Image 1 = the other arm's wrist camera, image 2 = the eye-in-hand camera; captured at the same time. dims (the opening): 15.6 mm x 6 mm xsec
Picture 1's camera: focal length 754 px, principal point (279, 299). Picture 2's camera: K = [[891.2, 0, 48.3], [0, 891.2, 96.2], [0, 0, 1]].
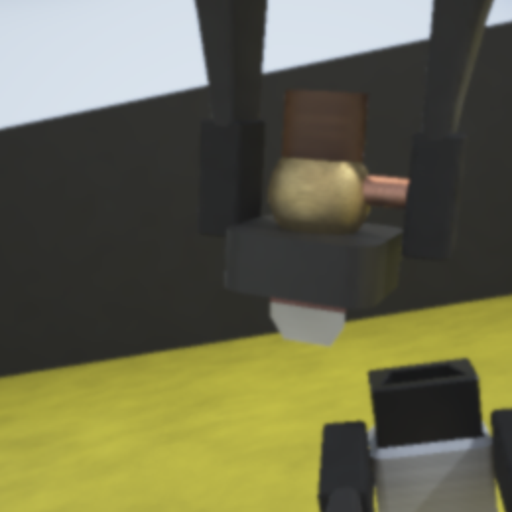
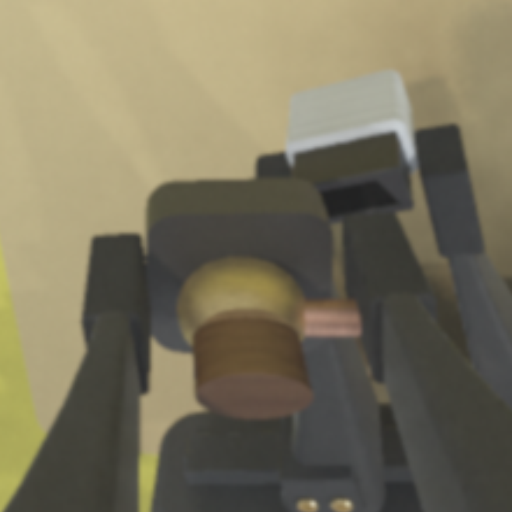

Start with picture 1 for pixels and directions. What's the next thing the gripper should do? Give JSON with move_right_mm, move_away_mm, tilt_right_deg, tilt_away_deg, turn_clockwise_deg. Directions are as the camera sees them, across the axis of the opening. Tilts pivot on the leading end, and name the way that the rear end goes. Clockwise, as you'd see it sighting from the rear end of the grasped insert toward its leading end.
{"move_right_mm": 20.5, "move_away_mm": -6.6, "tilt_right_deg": -12, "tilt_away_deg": -4, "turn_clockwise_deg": -20}
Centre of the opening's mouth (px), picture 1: (421, 373)
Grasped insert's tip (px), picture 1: (309, 340)
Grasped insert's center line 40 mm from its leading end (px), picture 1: (323, 133)
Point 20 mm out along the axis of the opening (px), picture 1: (410, 272)
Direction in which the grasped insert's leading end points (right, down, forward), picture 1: [-0.05, 0.97, 0.25]
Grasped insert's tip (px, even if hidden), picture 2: (228, 214)
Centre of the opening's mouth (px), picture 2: (351, 200)
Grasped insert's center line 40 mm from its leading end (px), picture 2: (248, 360)
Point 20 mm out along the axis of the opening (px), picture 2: (352, 273)
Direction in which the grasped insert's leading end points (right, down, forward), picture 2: [0.11, -0.40, 0.91]
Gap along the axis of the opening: 0.007 m
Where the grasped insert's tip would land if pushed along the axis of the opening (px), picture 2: (232, 191)
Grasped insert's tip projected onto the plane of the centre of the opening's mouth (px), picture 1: (314, 371)
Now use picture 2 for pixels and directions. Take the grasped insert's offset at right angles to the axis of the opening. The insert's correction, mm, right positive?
22 mm
